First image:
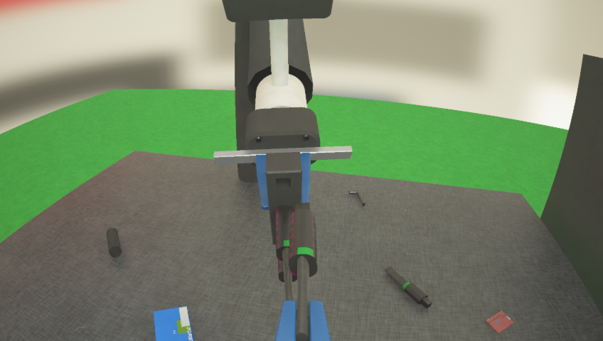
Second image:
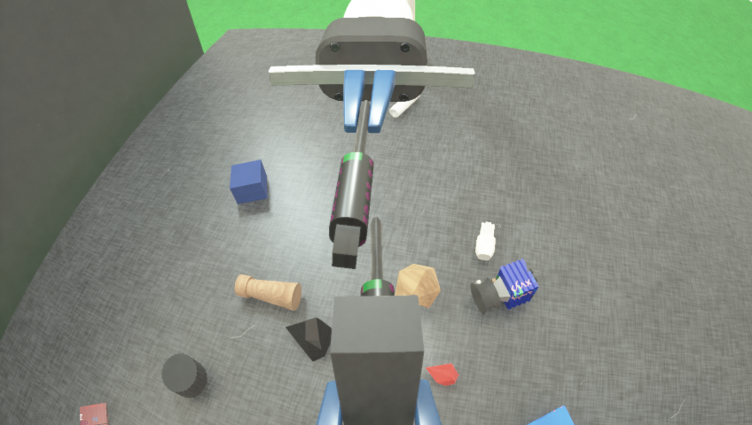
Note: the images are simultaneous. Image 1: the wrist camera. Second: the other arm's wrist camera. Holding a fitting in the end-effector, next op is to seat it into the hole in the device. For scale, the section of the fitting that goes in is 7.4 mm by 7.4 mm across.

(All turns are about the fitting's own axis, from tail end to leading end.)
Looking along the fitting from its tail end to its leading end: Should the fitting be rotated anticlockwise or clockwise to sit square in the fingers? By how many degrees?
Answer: 7° clockwise
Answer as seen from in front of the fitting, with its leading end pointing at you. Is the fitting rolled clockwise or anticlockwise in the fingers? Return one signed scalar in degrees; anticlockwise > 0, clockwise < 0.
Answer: -7
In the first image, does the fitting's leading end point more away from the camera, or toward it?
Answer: Away
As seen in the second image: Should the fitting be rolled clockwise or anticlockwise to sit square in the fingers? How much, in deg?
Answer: 7° anticlockwise
